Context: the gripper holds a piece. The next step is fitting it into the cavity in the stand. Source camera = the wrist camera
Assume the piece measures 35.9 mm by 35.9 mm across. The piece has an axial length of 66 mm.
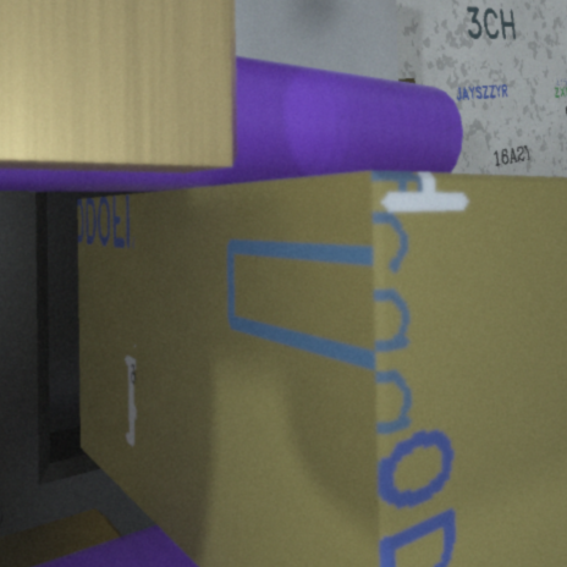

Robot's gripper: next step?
It's lined up and straight, so guide it straight in.

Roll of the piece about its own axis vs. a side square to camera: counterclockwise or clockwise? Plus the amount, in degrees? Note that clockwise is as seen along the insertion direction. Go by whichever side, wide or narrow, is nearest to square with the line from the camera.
counterclockwise, 20 deg
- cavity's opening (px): [185, 307]
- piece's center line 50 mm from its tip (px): [408, 364]
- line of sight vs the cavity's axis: 25 deg
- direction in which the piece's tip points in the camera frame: [-0.62, 0.03, 0.79]

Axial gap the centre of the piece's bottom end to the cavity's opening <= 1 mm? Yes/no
no
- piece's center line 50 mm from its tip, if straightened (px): [408, 365]
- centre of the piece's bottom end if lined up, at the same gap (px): [194, 309]
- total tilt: 0 deg
